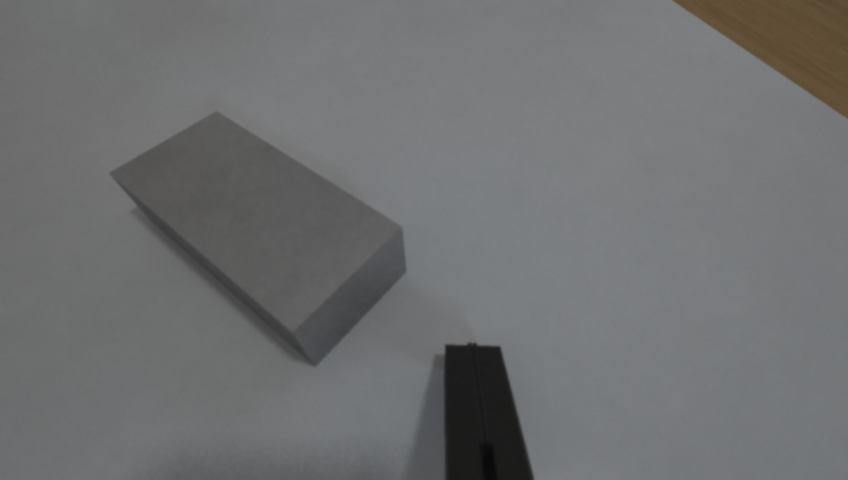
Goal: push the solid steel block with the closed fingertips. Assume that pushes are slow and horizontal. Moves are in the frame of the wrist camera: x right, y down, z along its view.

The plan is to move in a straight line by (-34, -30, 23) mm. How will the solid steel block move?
It slides, and turns counterclockwise by about 10° (seen from above).
